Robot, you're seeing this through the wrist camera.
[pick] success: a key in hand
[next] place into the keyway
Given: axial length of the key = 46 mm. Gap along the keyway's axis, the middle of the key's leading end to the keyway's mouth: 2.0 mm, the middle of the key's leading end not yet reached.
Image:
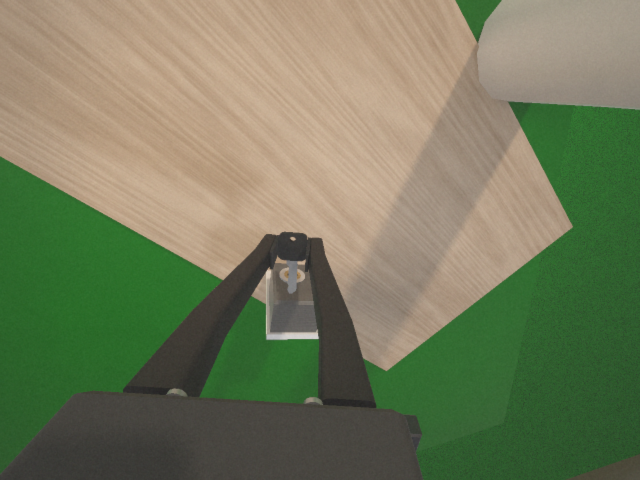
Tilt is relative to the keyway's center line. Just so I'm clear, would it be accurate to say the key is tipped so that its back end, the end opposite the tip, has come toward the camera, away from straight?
No
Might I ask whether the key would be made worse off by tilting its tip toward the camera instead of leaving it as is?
Yes
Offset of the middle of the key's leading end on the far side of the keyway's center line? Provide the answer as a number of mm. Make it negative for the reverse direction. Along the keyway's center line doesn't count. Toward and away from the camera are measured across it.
-24.8
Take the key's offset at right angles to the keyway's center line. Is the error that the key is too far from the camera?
No
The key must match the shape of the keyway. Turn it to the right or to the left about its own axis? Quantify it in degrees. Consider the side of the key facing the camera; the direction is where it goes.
Can't tell exactly from this view: somewhere between 10° left and 34° right. I'd look again from closer, or from another side.
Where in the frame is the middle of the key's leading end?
[290, 292]
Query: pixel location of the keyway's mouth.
[292, 274]
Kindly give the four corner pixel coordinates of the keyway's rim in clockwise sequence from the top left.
[287, 273], [297, 273], [297, 276], [287, 275]
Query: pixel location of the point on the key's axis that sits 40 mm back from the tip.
[292, 241]
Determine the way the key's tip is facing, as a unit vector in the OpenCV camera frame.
[-0.07, 0.92, 0.40]
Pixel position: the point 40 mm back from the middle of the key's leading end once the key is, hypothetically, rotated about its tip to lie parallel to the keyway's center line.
[299, 243]
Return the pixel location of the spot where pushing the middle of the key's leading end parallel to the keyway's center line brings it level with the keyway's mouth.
[290, 294]
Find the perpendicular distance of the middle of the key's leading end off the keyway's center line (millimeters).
24.8 mm
